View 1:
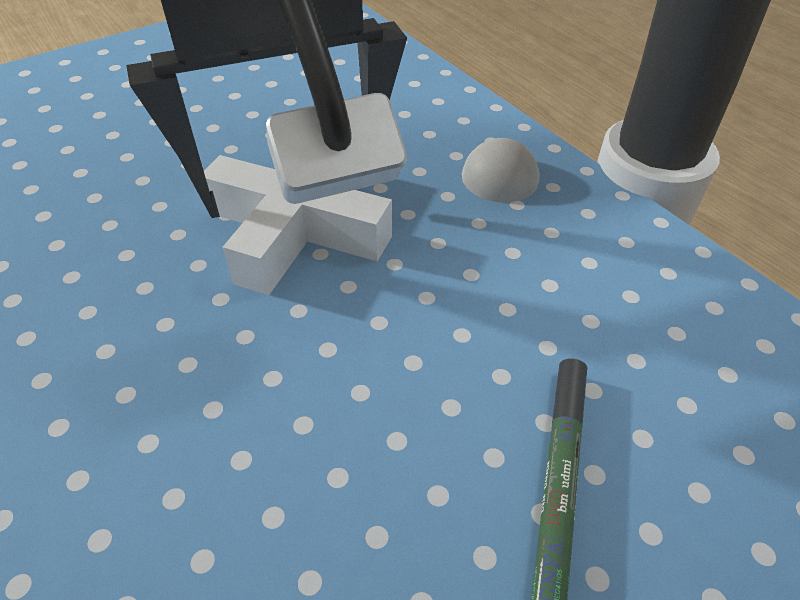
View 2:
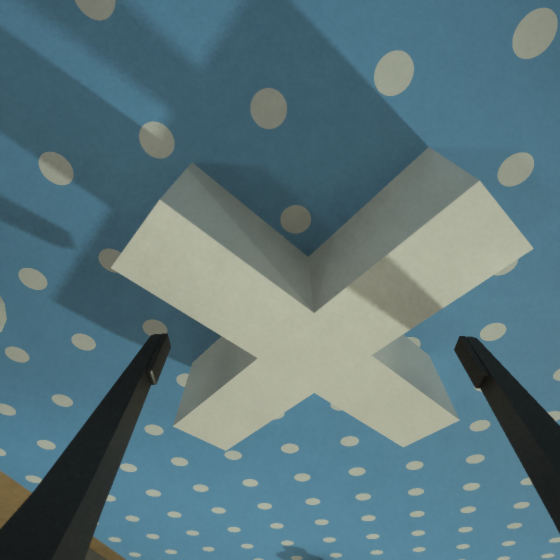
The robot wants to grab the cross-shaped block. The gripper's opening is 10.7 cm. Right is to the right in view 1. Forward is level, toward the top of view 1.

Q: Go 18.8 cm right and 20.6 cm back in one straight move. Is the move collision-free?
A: No
